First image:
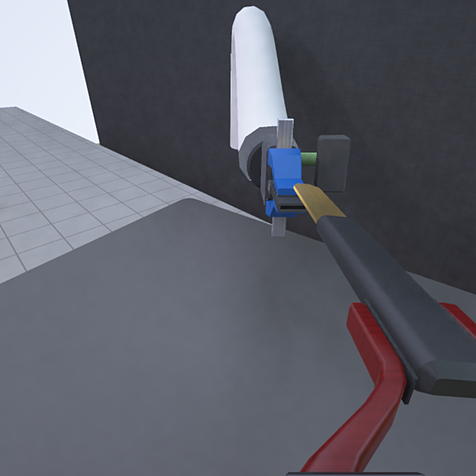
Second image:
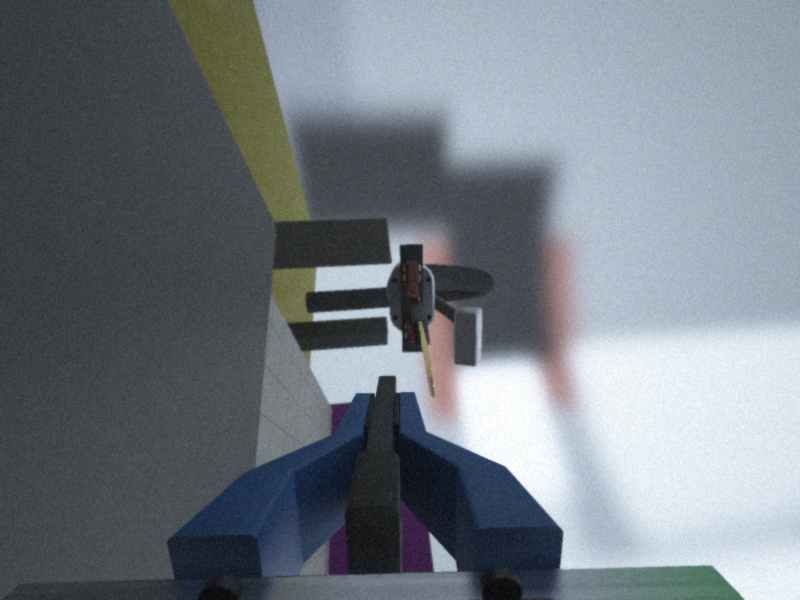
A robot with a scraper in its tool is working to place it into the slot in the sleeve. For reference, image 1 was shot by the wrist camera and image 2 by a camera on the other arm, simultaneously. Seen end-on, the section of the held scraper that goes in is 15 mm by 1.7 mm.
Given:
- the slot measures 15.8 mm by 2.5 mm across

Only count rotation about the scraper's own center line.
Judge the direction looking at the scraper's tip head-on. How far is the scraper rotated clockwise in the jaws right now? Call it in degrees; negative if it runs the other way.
-6
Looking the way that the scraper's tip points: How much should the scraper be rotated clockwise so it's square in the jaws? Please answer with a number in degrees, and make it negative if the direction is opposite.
-6
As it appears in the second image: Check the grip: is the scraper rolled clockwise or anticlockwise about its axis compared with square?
anticlockwise
